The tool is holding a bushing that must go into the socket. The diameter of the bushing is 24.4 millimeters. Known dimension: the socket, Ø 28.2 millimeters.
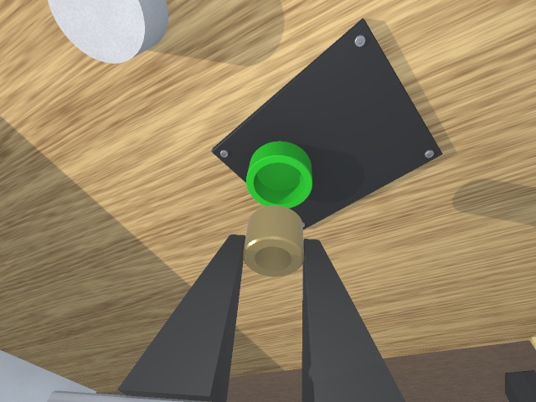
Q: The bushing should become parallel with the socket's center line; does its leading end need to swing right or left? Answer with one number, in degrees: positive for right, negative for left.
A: +1
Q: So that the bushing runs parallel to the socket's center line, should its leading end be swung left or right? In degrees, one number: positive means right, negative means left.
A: +1
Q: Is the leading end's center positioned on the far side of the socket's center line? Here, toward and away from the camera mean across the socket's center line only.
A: no
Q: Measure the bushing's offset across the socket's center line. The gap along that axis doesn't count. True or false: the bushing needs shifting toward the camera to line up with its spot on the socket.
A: False
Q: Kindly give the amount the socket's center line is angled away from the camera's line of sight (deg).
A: 36°
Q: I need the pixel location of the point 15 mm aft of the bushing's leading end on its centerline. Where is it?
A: [273, 252]
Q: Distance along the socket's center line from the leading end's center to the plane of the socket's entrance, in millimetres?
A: 35.4 mm
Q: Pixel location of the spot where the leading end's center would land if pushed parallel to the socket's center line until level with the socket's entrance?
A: [279, 180]
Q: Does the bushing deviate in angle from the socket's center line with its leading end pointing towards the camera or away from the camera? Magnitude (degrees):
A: away, 1°
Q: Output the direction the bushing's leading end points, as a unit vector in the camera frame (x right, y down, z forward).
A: [0.05, -0.63, 0.77]
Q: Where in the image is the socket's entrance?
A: [279, 184]
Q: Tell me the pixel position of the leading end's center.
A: [275, 226]
